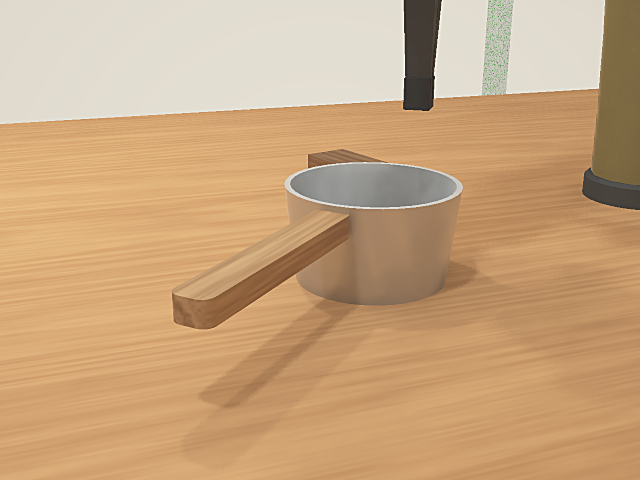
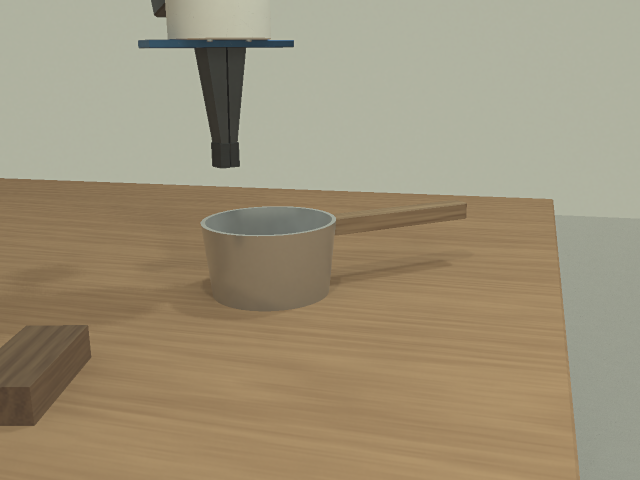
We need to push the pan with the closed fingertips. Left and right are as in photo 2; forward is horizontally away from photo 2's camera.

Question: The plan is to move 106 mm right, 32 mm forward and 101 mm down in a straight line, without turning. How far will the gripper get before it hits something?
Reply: About 96 mm
